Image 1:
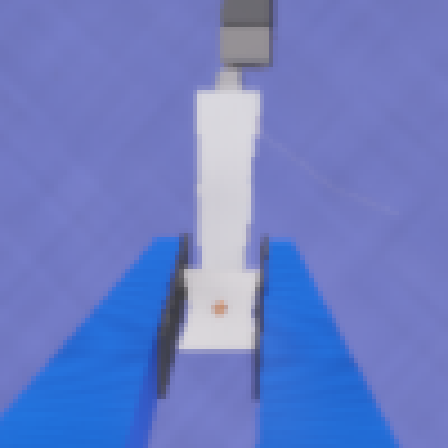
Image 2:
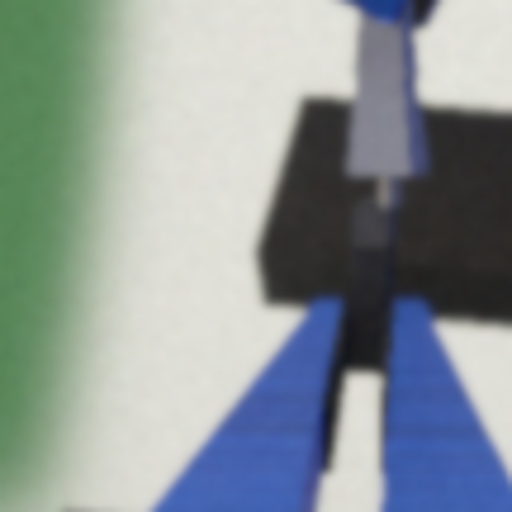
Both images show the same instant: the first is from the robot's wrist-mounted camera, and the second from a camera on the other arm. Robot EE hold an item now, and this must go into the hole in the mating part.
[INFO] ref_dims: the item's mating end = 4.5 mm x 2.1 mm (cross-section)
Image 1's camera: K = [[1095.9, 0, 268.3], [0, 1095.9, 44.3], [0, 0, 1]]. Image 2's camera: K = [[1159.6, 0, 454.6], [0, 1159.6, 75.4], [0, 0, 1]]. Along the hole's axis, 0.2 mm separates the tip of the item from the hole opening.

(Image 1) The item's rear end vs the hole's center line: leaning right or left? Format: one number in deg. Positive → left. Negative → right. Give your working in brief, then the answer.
Tip at (229, 70)
30 mm back along its center line: (223, 266)
If it were straight, that would be at (222, 266)
The difference has a component of 1.2 px right
At about 6.72 px/mm, that's 1.2 / 6.72 = 0.2 mm
Its rear end leans asin(0.2 / 30) = 0° that way
=> 0

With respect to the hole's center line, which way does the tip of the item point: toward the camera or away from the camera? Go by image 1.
away

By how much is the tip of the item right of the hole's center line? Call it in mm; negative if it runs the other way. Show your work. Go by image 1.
Tip at (229, 70), hole at (246, 65)
Gap along the axis ≈ 0.2 mm
Pushed straight in, it lands at (229, 69)
Its miss has a component of 16.3 px left
Scale that way ≈ 6.47 px/mm
Offset = 16.3 / 6.47 = 2.5 mm
=> -2.5

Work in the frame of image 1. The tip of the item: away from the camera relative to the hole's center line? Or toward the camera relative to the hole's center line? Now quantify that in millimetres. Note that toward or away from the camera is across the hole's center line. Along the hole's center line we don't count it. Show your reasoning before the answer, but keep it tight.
Image 1: tip at (229, 70), hole at (246, 65)
Image 2: tip at (389, 205), hole at (374, 204)
Let g be the gap along the axis, d the offset away from image 1's camera, and s the offset to the right in image 1
s ≈ -2.5 mm
In image 1 it looks 0.9 mm out along the axis: 0.98 g + 0.21 d = 0.9
In image 2 it looks 2.1 mm across the axis (right is positive): 0.94 d + 0.34 s = 2.1
Solving: g = 0.2 mm, d = 3.1 mm
=> away, 3.1 mm
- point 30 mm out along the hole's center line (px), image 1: (239, 264)
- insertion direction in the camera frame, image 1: [0.03, -0.97, 0.23]
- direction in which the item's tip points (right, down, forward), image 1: [0.02, -0.96, 0.27]
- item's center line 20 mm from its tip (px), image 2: (386, 65)
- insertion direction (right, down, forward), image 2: [-0.02, 1.00, -0.02]
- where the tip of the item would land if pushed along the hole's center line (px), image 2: (389, 206)

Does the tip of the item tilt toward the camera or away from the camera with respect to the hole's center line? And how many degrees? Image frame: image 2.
toward, 1 degree
